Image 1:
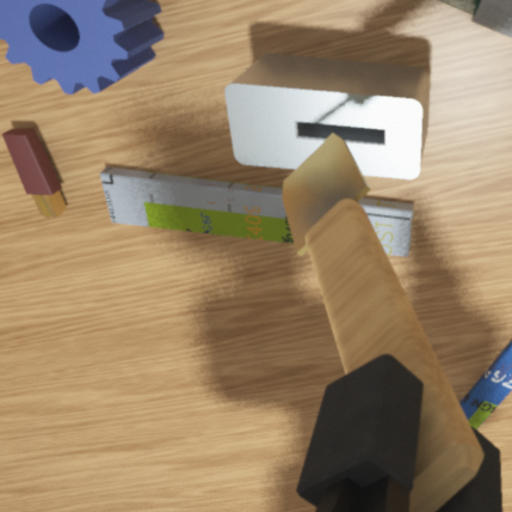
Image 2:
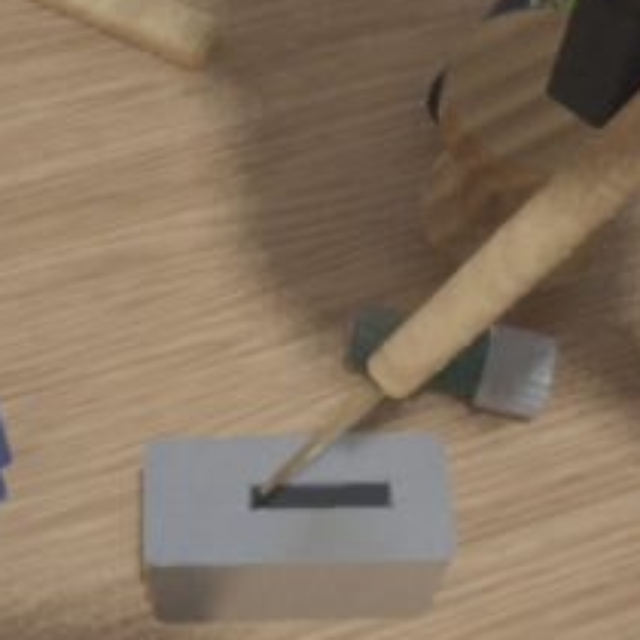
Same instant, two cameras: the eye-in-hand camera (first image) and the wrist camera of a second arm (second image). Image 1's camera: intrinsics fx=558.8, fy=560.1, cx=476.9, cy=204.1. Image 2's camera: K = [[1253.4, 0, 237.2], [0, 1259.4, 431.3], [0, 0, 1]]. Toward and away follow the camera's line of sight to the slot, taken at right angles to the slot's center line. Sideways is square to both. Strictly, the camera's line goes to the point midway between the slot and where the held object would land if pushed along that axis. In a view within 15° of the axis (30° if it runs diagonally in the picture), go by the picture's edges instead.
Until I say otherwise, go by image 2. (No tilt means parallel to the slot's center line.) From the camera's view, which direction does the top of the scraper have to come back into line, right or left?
Left

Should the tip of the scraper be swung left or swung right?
It should be swung right.

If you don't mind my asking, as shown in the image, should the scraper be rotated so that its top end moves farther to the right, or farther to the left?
Its top end should move 24° farther to the left.

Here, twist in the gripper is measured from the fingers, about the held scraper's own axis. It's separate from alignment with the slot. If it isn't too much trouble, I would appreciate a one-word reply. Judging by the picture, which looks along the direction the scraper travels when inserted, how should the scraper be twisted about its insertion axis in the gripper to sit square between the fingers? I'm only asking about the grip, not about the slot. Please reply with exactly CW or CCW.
CW

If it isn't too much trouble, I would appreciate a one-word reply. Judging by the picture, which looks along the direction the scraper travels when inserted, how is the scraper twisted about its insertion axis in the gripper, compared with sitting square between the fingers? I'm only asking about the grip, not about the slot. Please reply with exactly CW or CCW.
CCW

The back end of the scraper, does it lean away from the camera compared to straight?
Yes

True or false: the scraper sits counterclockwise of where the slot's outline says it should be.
True.

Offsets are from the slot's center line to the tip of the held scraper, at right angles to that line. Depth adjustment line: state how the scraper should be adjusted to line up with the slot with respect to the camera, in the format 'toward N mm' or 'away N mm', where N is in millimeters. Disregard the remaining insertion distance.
away 2 mm

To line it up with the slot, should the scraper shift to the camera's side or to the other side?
the other side

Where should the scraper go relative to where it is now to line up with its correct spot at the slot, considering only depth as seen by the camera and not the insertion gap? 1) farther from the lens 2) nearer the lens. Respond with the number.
1

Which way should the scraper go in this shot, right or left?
It should go right.

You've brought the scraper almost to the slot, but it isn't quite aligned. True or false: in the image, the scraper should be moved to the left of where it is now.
False
